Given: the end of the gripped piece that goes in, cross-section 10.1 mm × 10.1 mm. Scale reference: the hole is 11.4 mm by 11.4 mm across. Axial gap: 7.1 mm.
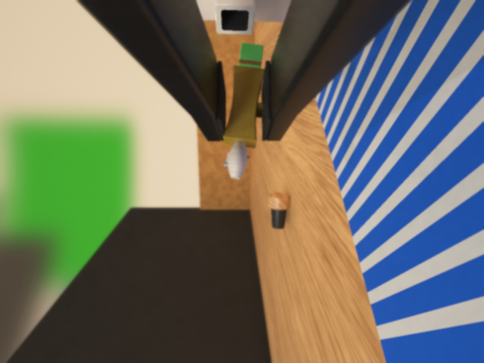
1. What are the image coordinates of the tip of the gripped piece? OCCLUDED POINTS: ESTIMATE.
[252, 50]

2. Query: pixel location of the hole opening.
[234, 20]

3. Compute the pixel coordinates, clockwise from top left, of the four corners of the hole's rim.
[221, 9], [248, 10], [247, 30], [222, 30]

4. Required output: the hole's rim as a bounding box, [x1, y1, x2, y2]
[221, 9, 248, 30]

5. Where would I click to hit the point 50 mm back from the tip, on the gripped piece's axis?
[238, 154]

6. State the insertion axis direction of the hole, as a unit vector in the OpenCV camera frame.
[-0.01, -0.98, 0.21]

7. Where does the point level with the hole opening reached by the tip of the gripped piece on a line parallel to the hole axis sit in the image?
[252, 37]

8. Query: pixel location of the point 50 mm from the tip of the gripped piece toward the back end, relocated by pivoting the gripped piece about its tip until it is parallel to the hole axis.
[253, 153]

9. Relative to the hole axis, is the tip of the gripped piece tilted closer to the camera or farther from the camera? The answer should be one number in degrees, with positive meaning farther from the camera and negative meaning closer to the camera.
-5

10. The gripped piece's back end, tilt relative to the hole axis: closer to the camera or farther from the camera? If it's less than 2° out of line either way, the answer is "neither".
farther

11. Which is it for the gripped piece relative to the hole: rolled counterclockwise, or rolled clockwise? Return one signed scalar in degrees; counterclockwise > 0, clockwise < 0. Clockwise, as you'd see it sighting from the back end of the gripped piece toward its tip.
2

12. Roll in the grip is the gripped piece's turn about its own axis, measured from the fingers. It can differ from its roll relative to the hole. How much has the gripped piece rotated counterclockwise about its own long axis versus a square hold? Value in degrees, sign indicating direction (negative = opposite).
0

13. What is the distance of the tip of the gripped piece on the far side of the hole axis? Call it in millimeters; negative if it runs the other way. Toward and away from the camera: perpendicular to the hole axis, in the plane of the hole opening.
10

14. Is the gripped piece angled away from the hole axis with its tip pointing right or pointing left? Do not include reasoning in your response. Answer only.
right

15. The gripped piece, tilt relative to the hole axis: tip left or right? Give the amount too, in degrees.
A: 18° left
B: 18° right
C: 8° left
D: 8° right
D
